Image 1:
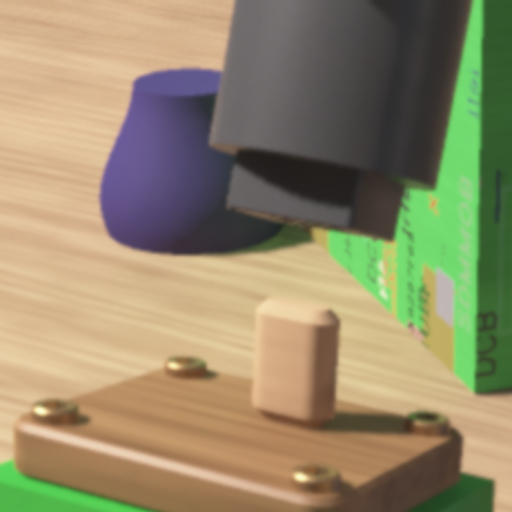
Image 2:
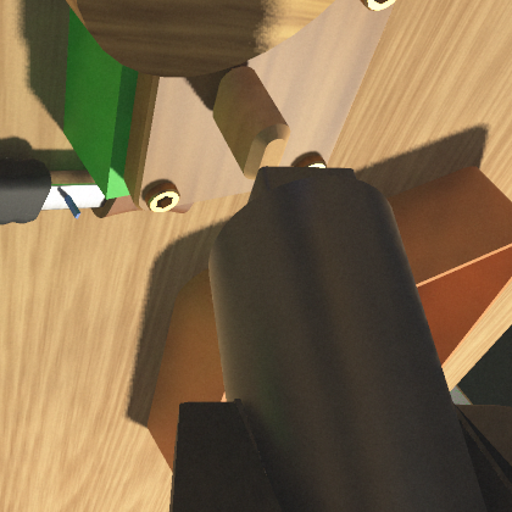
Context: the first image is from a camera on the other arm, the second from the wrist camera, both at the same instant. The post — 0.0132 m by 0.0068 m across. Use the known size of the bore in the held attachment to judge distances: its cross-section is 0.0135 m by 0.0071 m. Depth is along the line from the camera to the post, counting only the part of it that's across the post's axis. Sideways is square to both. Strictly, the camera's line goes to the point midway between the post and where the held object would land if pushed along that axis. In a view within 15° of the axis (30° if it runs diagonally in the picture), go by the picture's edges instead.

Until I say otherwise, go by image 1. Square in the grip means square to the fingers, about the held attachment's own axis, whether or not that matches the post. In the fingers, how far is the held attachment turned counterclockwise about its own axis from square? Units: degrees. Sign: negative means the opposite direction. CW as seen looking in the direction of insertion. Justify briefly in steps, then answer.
Across its leading end, its midline runs from [250, 214] to [374, 237]
Square in the fingers, that would run from [250, 214] to [374, 237]
So it's rolled about 0°
Answer: 0
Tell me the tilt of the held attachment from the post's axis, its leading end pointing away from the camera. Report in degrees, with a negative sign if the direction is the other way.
-13
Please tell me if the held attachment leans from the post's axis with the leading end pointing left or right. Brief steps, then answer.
Leading end at [311, 225]
20 mm back along its center line: [337, 85]
If it were straight, that would be at [319, 82]
The difference has a component of 18.6 px right
At about 7.09 px/mm, that's 18.6 / 7.09 = 2.6 mm
Its tail end leans asin(2.6 / 20) = 7° that way, so its leading end points left
Answer: Left
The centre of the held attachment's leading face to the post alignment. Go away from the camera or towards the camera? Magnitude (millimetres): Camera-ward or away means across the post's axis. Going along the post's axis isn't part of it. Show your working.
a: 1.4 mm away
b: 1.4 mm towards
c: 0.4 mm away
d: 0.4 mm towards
Image 1: leading end at [311, 225], post at [299, 303]
Image 2: leading end at [289, 210], post at [270, 159]
Let g be the gap along the axis, d the offset away from image 1's camera, and s the offset to the right in image 1
s ≈ 1.1 mm
In image 1 it looks 11.2 mm out along the axis: 0.97 g + 0.23 d = 11.2
In image 2 it looks -1.4 mm across the axis (right is positive): -1.0 d + 0.03 s = -1.4
Solving: g = 11.2 mm, d = 1.4 mm
Answer: b
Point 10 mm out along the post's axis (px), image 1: [302, 235]
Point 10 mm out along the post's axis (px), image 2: [296, 204]
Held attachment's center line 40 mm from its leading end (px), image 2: [341, 447]
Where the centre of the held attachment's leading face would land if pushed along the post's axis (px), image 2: [261, 160]
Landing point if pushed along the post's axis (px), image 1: [307, 301]
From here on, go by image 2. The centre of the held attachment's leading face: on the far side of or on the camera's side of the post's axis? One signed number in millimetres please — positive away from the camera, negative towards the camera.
-1.2
